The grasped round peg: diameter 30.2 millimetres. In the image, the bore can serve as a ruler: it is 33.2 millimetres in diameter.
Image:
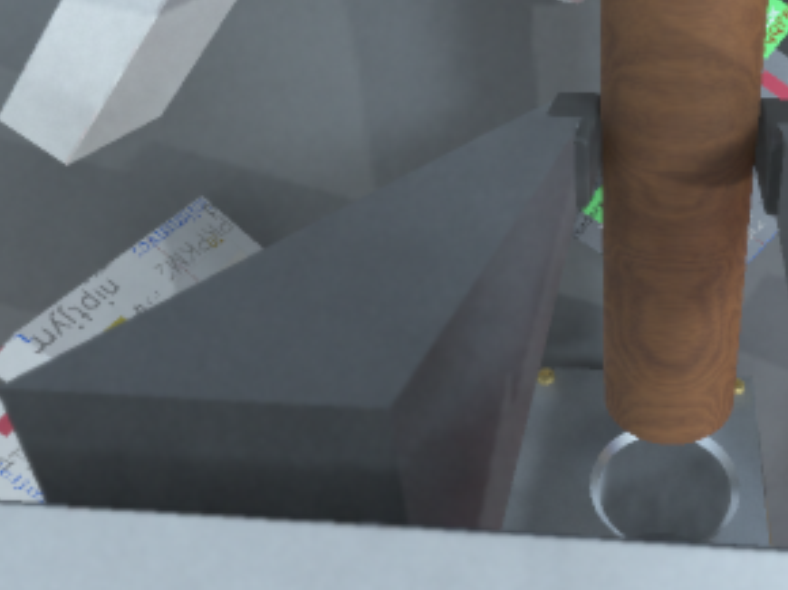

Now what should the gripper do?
It's lined up and straight, so guide it straight in.
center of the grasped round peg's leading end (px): (668, 393)
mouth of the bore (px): (664, 481)
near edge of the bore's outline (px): (662, 542)
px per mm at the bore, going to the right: 4.0
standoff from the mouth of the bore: 2.84 cm
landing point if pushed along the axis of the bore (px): (665, 481)
